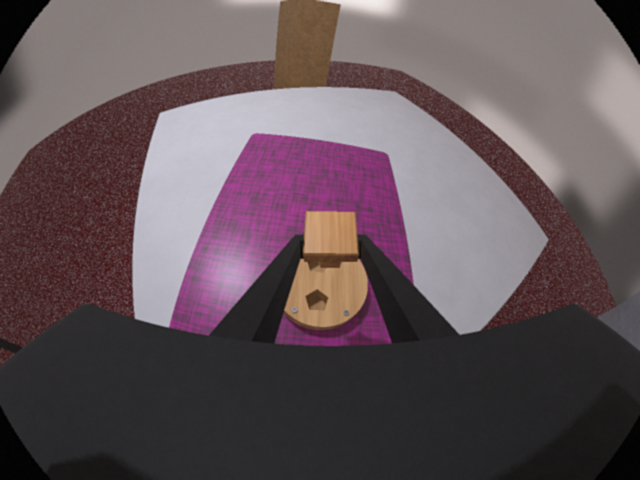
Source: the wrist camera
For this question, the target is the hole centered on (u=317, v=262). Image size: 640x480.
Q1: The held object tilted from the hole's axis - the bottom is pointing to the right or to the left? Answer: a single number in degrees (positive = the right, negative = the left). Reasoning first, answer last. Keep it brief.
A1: Bottom at [330, 256]
30 mm back along its center line: [330, 235]
If it were straight, that would be at [337, 234]
The difference has a component of 6.4 px to the left
At about 1.47 px/mm, that's 6.4 / 1.47 = 4.4 mm
Its top leans asin(4.4 / 30) = 8° that way, so its bottom points to the right
=> 8
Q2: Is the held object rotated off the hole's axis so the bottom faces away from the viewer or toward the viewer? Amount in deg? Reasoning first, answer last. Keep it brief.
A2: If it were straight, the held object would be seen about 31° from end-on
It's seen about 28° from end-on
Its top leans 31 - 28 = 3° toward the viewer, so its bottom points away from the viewer
=> away, 3°
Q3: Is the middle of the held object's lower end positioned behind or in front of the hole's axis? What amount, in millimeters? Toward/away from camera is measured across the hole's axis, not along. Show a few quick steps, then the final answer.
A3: Bottom at [330, 256], hole at [317, 262]
Gap along the axis ≈ 85.4 mm
Pushed straight in, it lands at [317, 293]
Its miss has a component of 30.0 px toward the viewer
Scale that way ≈ 0.78 px/mm
Offset = 30.0 / 0.78 = 38.5 mm
=> in front, 38.5 mm
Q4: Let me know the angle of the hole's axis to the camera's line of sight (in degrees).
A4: 29°
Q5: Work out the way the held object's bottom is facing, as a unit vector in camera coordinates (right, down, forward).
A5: [0.02, 0.54, 0.84]
